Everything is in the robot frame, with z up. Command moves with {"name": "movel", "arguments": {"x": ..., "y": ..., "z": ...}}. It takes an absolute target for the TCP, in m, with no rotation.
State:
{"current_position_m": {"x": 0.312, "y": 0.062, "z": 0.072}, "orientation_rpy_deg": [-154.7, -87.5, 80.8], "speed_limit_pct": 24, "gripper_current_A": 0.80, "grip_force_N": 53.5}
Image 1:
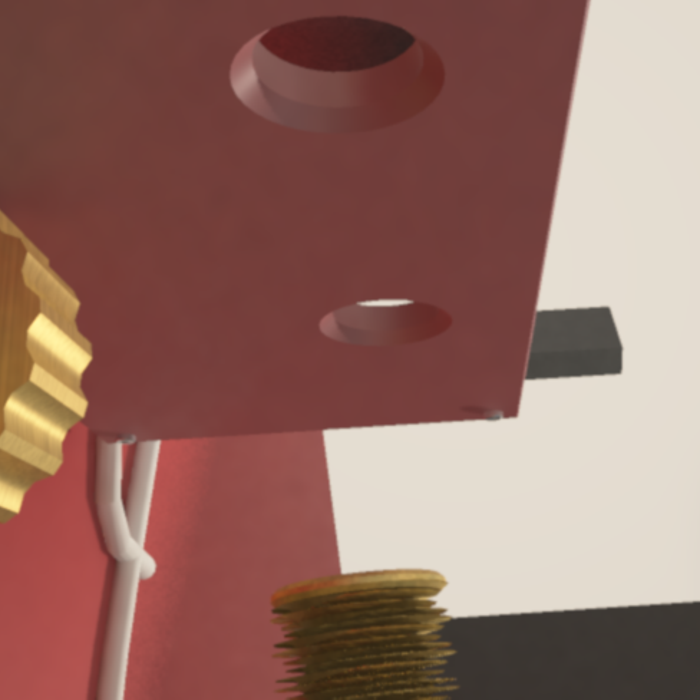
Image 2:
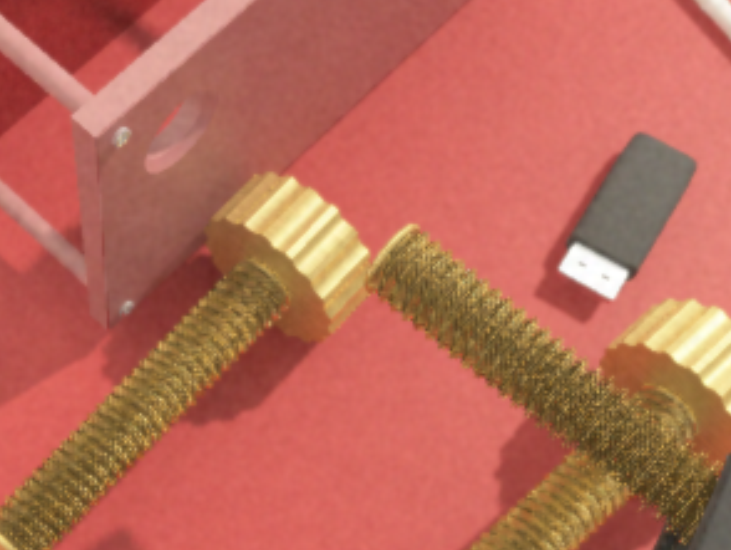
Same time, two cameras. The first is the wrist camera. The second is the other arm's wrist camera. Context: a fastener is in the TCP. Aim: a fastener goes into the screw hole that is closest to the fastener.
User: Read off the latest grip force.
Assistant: 53.5 N
